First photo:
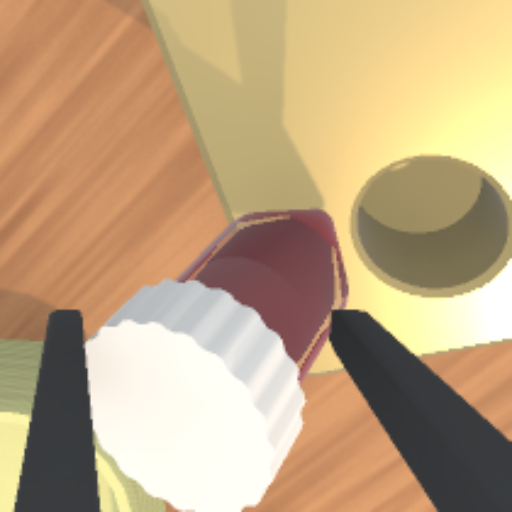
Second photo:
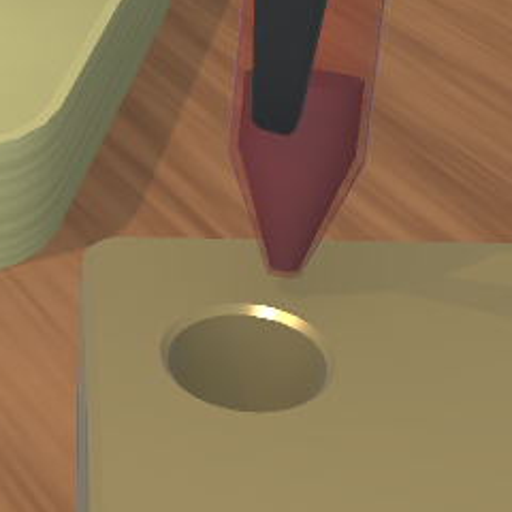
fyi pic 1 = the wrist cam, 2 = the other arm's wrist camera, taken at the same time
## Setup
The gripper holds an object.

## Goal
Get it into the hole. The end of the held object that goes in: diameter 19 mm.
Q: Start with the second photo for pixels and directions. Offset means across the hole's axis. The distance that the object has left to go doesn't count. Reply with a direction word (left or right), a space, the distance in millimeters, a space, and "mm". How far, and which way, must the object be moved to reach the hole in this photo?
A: left 4 mm
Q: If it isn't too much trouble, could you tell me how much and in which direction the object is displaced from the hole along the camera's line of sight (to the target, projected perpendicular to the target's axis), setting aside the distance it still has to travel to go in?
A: 16 mm away from the camera
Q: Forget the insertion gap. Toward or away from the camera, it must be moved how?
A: Toward the camera
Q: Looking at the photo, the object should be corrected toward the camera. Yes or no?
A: Yes
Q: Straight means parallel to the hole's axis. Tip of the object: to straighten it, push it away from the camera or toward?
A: Away
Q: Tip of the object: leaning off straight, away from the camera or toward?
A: Toward
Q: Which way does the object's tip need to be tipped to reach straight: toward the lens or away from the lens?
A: Away from the lens, by 19°.
